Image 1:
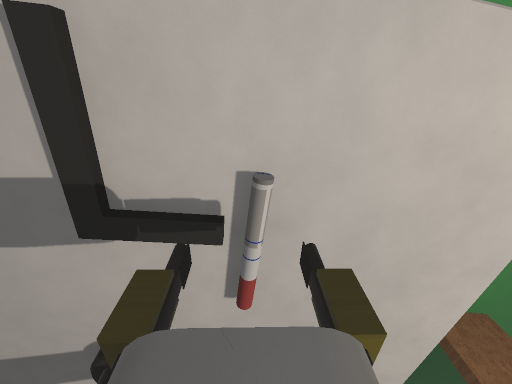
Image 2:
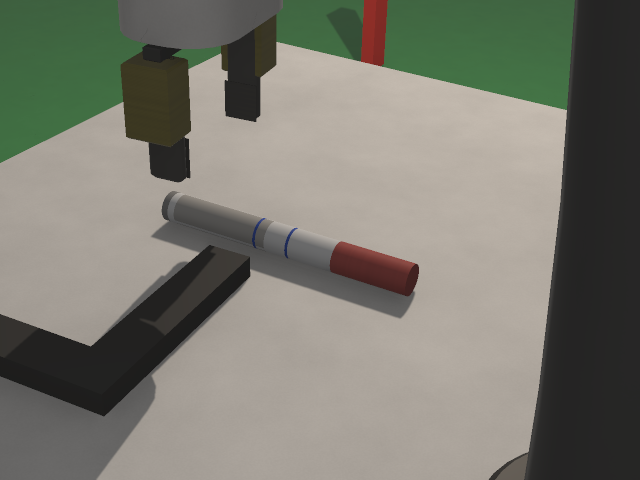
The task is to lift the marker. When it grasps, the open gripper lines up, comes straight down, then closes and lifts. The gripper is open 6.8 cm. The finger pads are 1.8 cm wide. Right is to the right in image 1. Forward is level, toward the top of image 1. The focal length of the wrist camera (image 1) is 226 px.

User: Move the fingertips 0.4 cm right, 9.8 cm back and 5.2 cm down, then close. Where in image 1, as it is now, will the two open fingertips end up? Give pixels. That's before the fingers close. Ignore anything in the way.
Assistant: [219, 292] and [286, 291]

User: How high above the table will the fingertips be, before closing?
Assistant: 0.4 cm

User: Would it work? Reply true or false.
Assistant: true

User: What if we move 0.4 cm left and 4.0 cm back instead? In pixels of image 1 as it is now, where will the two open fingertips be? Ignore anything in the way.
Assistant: [192, 297] and [289, 296]

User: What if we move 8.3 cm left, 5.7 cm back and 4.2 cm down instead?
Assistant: [114, 271] and [193, 271]

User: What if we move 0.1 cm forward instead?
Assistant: [190, 251] and [301, 251]

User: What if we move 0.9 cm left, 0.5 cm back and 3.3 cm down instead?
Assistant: [188, 227] and [279, 227]
